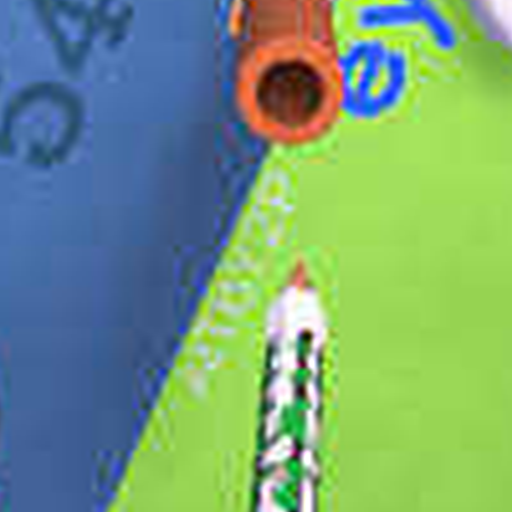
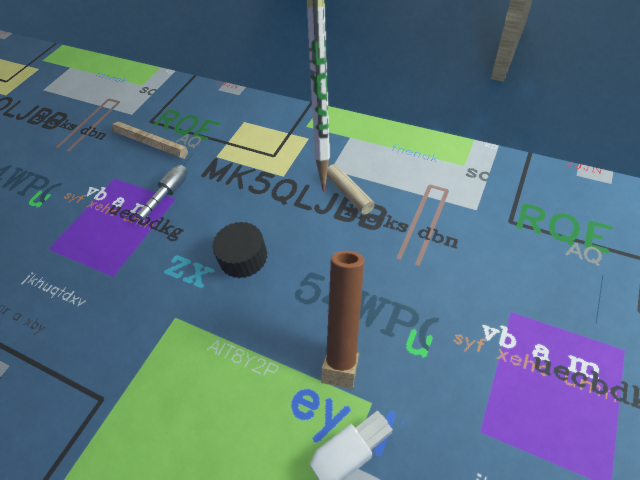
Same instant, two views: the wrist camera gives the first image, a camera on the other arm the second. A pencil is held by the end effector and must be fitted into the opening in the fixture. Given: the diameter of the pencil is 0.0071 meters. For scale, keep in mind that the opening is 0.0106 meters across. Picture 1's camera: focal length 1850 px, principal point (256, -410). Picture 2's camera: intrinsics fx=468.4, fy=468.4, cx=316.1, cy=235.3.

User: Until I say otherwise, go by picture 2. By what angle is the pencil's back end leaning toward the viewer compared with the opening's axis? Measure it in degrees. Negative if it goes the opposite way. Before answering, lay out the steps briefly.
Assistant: If it were straight, the pencil would be seen about 69° from end-on
It's seen about 71° from end-on
Its back end leans 71 - 69 = 2° away from the viewer, so its leading end points toward the viewer
Answer: -2
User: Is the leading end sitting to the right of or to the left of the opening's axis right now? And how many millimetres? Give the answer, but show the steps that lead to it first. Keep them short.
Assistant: Leading end at (323, 191), opening at (347, 258)
Gap along the axis ≈ 35.3 mm
Pushed straight in, it lands at (321, 258)
Its miss has a component of 26.4 px to the left
Scale that way ≈ 2.03 px/mm
Offset = 26.4 / 2.03 = 13.0 mm
Answer: left, 13.0 mm
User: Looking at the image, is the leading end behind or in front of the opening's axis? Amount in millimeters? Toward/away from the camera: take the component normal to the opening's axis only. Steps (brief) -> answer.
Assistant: Picture 2: leading end at (323, 191), opening at (347, 258)
Picture 1: leading end at (300, 261), opening at (290, 92)
Let g be the gap along the axis, d the offset away from picture 2's camera, and s the offset to the right in picture 2
s ≈ -13.0 mm
In picture 2 it looks 29.8 mm out along the axis: 0.87 g + 0.49 d + 0.02 s = 29.8
In picture 1 it looks -0.2 mm across the axis (right is positive): -0.99 d + 0.13 s = -0.2
Solving: g = 35.4 mm, d = -1.5 mm
Answer: in front, 1.5 mm
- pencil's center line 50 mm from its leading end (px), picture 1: (287, 462)
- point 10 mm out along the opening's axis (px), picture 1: (291, 110)
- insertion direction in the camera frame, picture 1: [0.00, 0.00, 1.00]
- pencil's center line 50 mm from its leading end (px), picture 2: (318, 77)
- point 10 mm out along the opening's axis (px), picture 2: (348, 240)
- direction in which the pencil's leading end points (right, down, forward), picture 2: [0.05, 0.91, 0.40]
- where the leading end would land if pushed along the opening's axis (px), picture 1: (295, 177)
